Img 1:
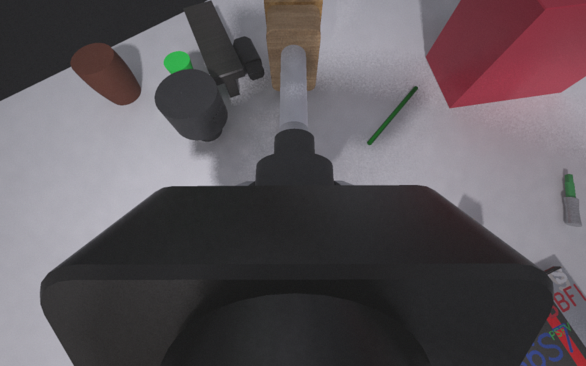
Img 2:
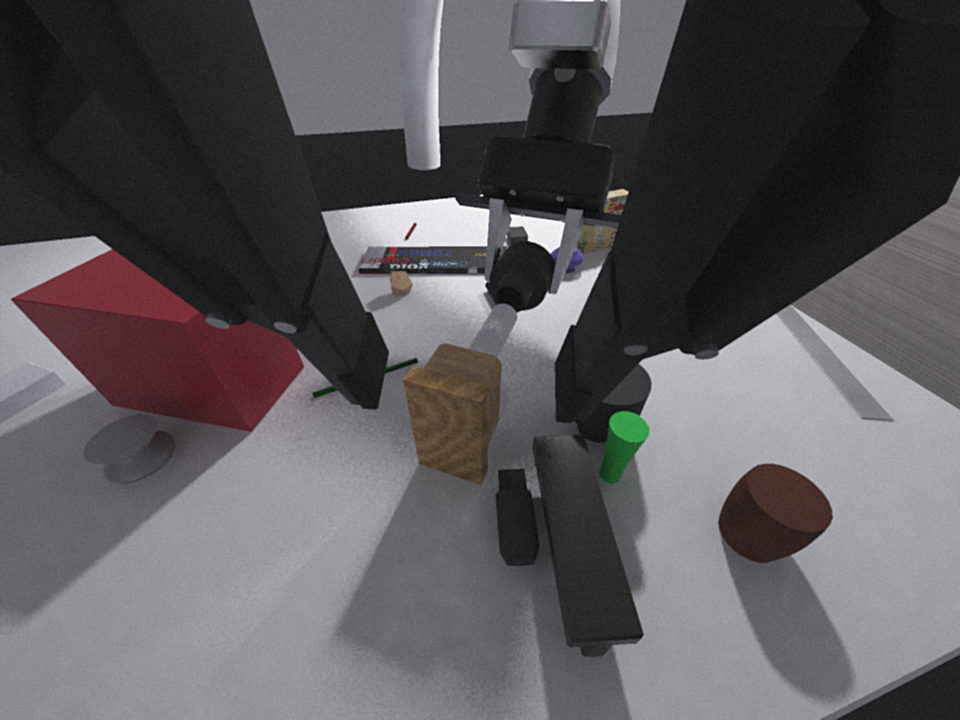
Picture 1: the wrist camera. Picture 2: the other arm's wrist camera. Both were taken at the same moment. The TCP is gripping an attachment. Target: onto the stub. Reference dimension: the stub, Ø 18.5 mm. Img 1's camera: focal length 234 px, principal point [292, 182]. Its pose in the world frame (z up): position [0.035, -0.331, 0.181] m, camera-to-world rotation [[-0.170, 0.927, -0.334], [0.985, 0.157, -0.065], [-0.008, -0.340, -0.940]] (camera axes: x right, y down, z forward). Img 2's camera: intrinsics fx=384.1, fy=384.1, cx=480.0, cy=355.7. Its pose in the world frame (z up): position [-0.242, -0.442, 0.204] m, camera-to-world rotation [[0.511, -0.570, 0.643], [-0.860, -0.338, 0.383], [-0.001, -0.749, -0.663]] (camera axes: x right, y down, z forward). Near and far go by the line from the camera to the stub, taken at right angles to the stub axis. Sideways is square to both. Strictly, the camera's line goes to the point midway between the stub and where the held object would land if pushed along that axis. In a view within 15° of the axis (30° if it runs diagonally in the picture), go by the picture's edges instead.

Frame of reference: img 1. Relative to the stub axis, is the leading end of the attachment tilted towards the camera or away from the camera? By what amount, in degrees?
0 degrees
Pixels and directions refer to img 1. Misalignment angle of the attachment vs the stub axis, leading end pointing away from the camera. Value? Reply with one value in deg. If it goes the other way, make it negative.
0
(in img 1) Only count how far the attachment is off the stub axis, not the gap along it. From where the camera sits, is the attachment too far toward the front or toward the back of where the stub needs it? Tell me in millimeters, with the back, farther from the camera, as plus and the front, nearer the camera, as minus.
-6.4 mm
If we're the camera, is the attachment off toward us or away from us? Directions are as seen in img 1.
toward us
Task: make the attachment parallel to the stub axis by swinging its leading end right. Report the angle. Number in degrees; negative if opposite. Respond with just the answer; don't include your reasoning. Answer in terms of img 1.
0
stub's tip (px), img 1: [293, 129]
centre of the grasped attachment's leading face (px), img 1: [294, 139]
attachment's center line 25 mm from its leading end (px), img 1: [294, 177]
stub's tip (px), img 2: [504, 315]
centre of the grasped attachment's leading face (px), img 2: [509, 299]
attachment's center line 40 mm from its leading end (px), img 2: [525, 272]
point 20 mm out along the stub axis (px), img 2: [513, 300]
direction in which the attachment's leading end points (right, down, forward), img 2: [-0.36, 0.62, -0.70]
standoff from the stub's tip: 11.0 mm
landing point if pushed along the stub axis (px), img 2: [504, 307]
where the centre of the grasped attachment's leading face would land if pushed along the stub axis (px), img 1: [294, 123]
